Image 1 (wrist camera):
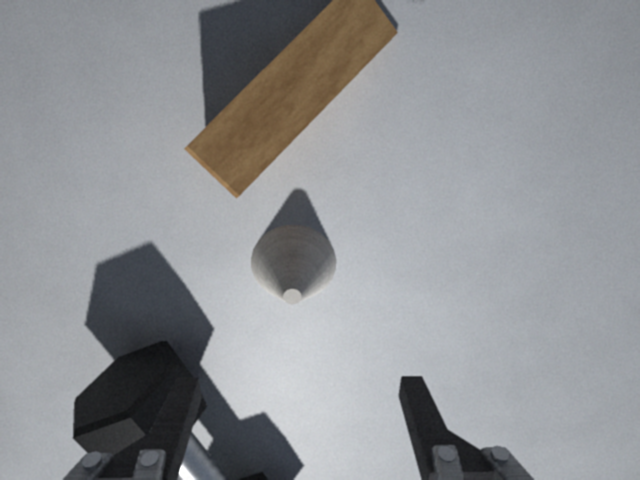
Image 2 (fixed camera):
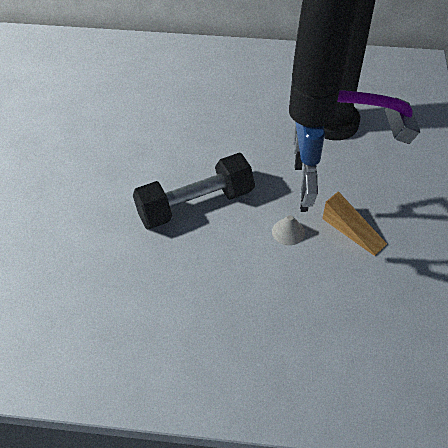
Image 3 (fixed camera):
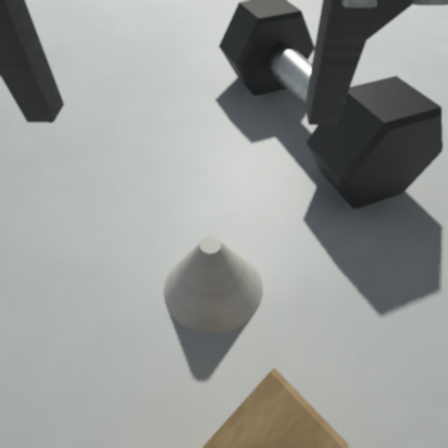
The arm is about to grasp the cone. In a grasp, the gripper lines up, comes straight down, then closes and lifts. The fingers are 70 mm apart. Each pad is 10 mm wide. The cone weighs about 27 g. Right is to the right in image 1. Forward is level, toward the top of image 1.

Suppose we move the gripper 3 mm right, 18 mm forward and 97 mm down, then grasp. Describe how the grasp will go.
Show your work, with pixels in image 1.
Open fingertips: (242, 230) and (370, 231)
Their height above the table: 10 mm
Way in: clear.
Between the pads: nothing. They close 2 mm to the side of it.
Answer: The fingers miss it, and close on air.
